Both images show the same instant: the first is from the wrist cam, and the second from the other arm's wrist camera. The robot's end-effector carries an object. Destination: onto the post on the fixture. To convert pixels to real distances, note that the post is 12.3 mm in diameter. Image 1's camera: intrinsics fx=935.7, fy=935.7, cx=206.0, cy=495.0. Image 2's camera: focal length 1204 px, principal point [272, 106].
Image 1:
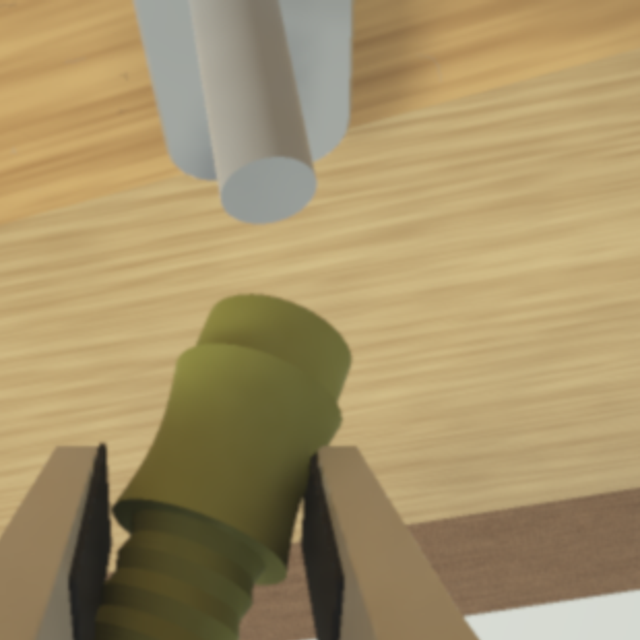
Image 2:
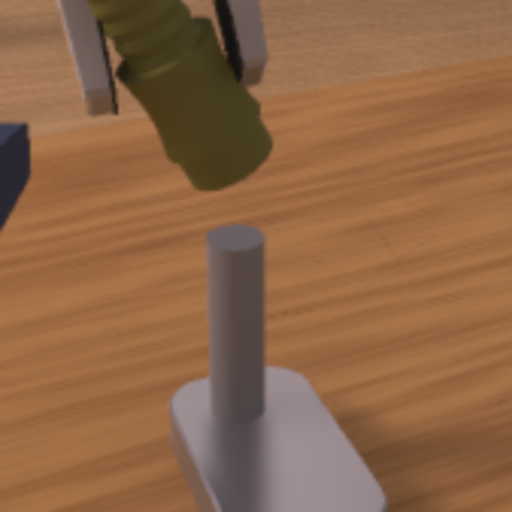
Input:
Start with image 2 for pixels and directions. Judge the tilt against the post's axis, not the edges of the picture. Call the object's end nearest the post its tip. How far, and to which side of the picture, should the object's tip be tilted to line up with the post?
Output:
27° to the left

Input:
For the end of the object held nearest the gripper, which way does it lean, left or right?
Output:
left

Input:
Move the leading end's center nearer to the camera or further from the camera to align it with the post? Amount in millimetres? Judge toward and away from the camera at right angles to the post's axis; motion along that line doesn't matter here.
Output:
Further, 5 mm

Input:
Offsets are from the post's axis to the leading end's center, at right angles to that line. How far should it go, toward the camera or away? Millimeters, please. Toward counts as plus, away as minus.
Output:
-5 mm

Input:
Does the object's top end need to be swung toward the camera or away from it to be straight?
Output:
The top end needs to be swung away from the camera.

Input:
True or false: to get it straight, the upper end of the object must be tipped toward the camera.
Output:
False
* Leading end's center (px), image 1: [279, 340]
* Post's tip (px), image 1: [268, 192]
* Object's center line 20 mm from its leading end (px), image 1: [223, 480]
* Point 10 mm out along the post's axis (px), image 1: [280, 256]
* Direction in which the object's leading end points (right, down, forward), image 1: [0.35, -0.87, 0.34]
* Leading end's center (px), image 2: [232, 162]
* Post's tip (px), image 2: [235, 237]
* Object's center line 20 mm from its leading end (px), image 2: [184, 83]
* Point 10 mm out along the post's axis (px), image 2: [234, 193]
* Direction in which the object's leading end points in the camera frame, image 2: [0.45, 0.79, 0.42]
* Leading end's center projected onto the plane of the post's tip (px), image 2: [234, 247]
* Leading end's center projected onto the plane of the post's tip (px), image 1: [258, 216]

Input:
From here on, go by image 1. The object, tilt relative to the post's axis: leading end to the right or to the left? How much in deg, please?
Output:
Right, 27°

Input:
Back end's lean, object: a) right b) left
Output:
b
